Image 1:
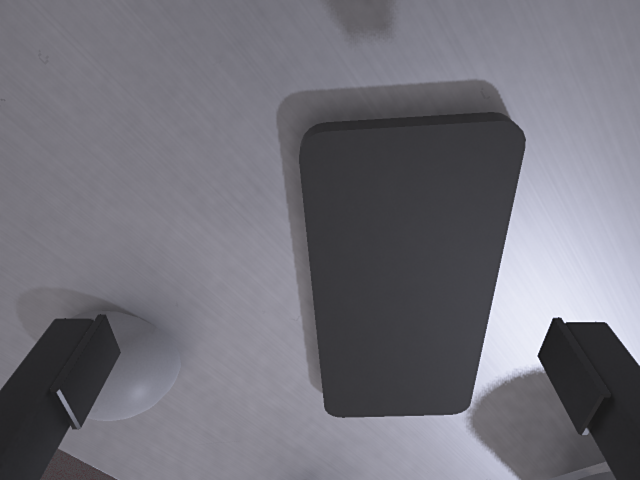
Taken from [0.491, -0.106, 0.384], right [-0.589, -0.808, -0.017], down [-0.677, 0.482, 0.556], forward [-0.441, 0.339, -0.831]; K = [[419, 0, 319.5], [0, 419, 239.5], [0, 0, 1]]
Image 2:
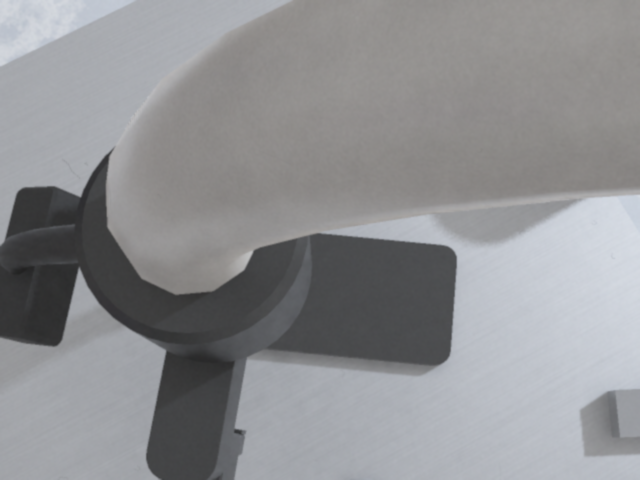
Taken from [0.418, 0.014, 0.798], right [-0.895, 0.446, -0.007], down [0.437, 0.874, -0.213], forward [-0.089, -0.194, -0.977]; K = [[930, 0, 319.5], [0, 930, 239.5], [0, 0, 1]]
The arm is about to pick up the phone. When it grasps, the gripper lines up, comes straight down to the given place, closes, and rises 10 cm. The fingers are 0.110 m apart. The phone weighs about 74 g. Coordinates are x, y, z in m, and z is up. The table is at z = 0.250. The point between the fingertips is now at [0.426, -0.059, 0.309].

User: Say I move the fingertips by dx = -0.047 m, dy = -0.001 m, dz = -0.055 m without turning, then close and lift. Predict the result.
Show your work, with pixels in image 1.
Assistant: Open fingertips: [263, 298] and [529, 300]
Their height above the table: 0.003 m
Way in: clear.
The fingers overlap it by 0.006 m from their tips.
Width at the pads: 0.071 m
Once gripped, the pads press on it head-on.
Weight: about 74 g
Center of mass: [400, 299], 0.002 m horizontally from the middle of where it's gripped
The pads can hold that.
Answer: It's held firmly, and lifts cleanly.
